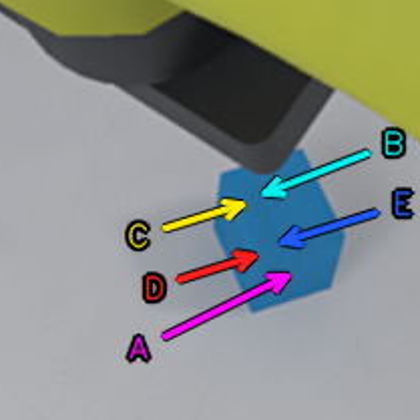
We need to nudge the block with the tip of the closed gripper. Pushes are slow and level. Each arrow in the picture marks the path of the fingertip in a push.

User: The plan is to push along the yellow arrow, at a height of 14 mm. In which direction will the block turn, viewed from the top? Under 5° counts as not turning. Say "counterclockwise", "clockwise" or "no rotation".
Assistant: clockwise

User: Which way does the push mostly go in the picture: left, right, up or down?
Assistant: right
